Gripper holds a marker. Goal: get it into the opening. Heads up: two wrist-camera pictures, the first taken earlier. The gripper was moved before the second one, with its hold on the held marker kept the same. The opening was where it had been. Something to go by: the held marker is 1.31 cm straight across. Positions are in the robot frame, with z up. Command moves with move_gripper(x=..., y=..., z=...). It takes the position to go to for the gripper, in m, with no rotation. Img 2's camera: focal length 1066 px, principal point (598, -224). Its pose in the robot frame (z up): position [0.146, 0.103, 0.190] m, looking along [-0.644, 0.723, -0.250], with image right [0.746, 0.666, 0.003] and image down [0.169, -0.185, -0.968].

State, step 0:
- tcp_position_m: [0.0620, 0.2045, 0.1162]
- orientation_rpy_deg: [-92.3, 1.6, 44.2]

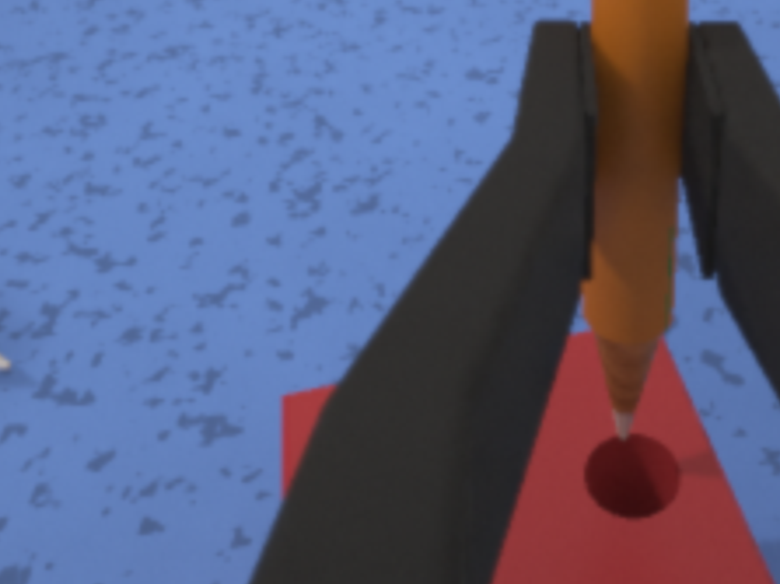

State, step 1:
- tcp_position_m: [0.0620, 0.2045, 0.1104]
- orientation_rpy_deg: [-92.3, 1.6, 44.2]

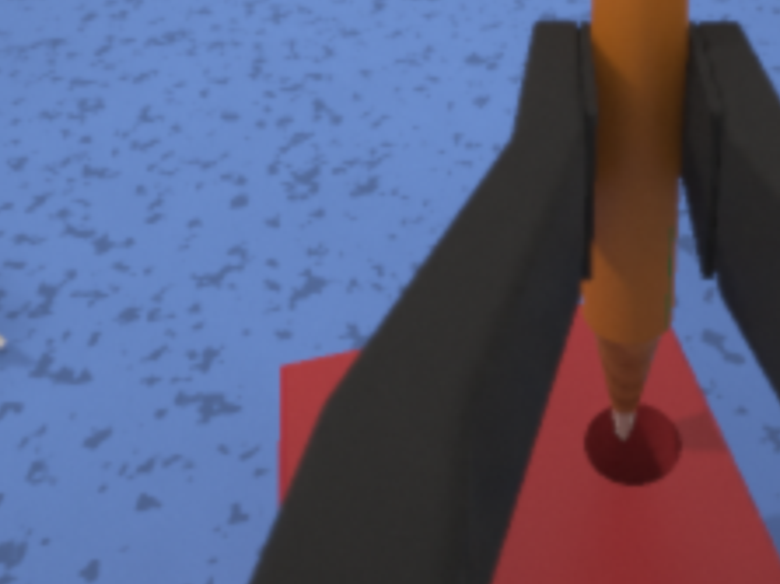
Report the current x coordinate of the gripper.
0.0620
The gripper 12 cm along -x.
move_gripper(x=-0.0580, y=0.2045, z=0.1104)
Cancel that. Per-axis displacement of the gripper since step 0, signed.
[0.0000, 0.0000, -0.0058]
